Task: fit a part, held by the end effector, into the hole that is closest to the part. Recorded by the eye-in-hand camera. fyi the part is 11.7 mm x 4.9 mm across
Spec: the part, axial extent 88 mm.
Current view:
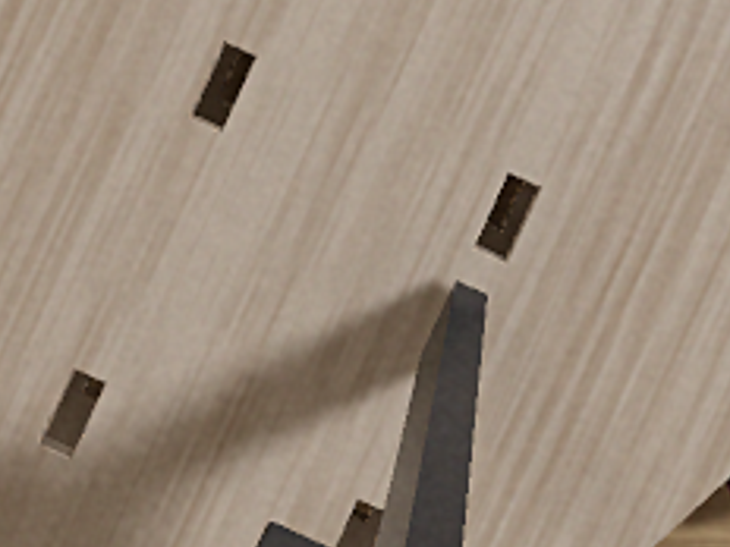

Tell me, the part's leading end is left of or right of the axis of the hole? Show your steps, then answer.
Tip at [454, 324], hole at [507, 218]
Gap along the axis ≈ 5.1 mm
Pushed straight in, it lands at [454, 313]
Its miss has a component of 52.8 px left
Scale that way ≈ 6.95 px/mm
Offset = 52.8 / 6.95 = 7.6 mm
Answer: left

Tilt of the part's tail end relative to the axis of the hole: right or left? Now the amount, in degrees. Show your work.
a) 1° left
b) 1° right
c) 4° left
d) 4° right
Tip at [454, 324]
50 mm back along its center line: [422, 509]
If it were straight, that would be at [454, 489]
The difference has a component of 31.8 px left
At about 10.39 px/mm, that's 31.8 / 10.39 = 3.1 mm
Its tail end leans asin(3.1 / 50) = 4° that way, so its tip points right
Answer: c

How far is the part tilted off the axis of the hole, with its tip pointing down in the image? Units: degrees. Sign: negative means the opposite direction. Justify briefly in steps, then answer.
Tip at [454, 324]
50 mm back along its center line: [422, 509]
If it were straight, that would be at [454, 489]
The difference has a component of 20.7 px down in the image
At about 10.37 px/mm, that's 20.7 / 10.37 = 2.0 mm
Its tail end leans asin(2.0 / 50) = 2° that way, so its tip points up in the image
Answer: -2

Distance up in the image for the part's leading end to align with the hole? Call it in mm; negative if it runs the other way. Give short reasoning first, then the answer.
Tip at [454, 324], hole at [507, 218]
Gap along the axis ≈ 5.1 mm
Pushed straight in, it lands at [454, 313]
Its miss has a component of 94.8 px down in the image
Scale that way ≈ 6.94 px/mm
Offset = 94.8 / 6.94 = 13.7 mm
Answer: 13.7

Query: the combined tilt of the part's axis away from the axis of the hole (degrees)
4
